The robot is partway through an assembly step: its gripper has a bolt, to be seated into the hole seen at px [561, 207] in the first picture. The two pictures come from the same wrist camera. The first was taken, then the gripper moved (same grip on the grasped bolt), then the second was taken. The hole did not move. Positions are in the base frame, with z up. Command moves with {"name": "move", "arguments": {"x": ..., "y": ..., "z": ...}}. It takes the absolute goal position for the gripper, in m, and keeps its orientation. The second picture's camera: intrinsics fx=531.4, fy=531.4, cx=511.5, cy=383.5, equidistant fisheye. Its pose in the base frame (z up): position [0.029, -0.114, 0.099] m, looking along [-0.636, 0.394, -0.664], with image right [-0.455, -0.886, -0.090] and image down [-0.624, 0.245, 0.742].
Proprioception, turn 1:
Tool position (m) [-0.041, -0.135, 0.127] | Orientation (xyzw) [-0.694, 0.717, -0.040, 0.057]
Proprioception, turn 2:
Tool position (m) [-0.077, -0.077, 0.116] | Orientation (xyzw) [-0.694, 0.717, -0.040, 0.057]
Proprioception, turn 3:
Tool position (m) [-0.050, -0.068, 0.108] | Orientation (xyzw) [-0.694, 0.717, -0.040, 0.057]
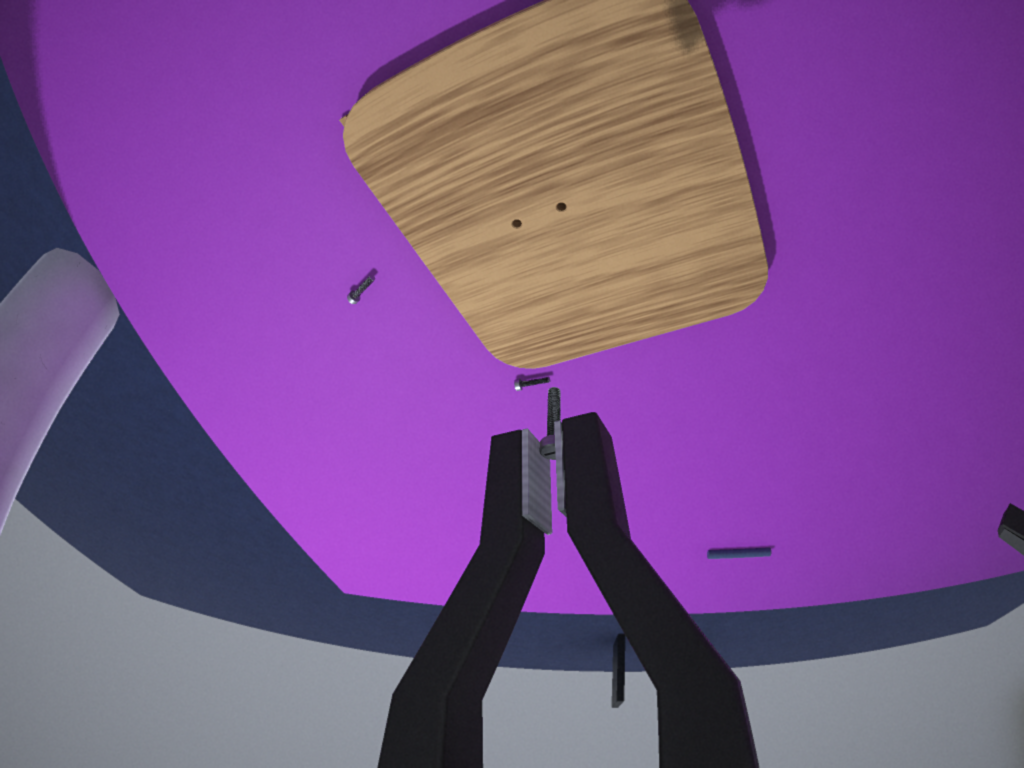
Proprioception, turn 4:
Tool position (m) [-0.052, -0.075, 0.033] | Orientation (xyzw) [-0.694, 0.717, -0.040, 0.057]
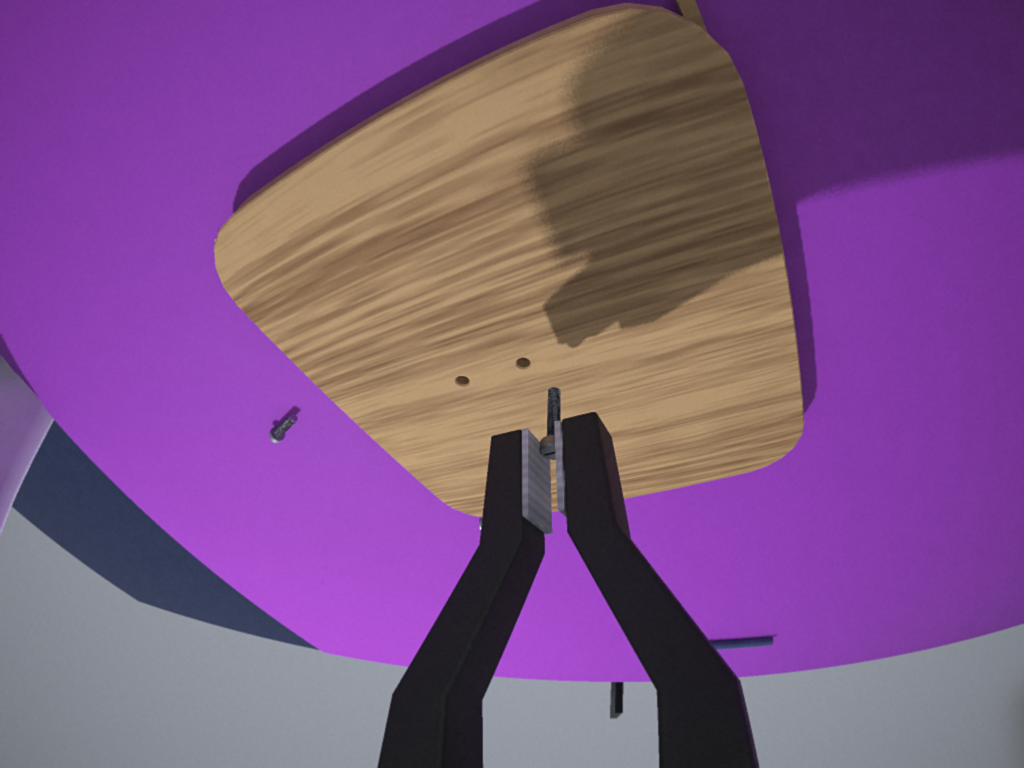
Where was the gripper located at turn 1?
[-0.041, -0.135, 0.127]
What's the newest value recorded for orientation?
[-0.694, 0.717, -0.040, 0.057]
